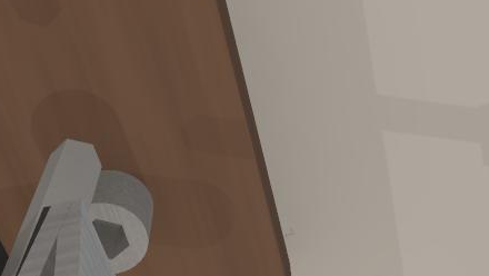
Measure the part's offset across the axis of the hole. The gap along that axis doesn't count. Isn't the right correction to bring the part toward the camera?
No
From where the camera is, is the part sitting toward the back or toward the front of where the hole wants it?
front
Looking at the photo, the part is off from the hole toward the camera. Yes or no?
Yes
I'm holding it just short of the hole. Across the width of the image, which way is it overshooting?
To the left.
